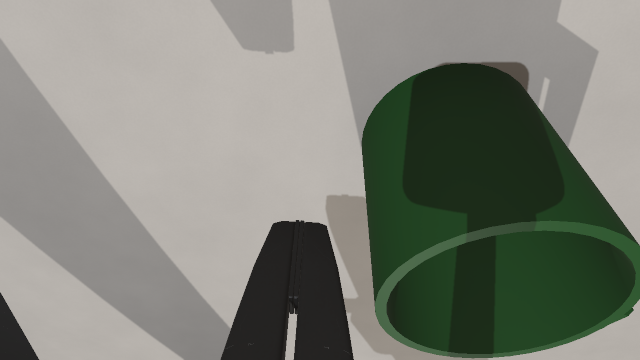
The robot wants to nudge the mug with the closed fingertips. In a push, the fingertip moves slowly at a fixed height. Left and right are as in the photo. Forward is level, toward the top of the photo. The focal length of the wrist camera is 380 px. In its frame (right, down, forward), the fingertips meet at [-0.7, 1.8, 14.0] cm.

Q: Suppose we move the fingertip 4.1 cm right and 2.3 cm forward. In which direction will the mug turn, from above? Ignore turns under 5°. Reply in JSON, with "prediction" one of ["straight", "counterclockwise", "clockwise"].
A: {"prediction": "clockwise"}

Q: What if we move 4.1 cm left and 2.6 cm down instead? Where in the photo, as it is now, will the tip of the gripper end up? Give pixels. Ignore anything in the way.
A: [207, 180]

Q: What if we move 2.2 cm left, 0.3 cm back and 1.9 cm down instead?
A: [249, 196]

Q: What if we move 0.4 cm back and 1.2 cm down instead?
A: [302, 213]

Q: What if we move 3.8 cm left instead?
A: [196, 227]

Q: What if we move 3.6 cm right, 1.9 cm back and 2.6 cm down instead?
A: [386, 213]
